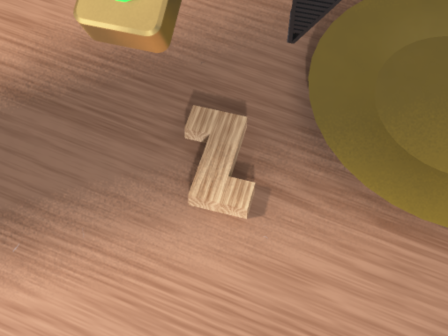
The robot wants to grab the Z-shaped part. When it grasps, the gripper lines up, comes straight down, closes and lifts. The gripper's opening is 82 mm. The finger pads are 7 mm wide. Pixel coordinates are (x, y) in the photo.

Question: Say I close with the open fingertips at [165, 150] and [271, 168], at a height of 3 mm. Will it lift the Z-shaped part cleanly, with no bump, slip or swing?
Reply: Yes
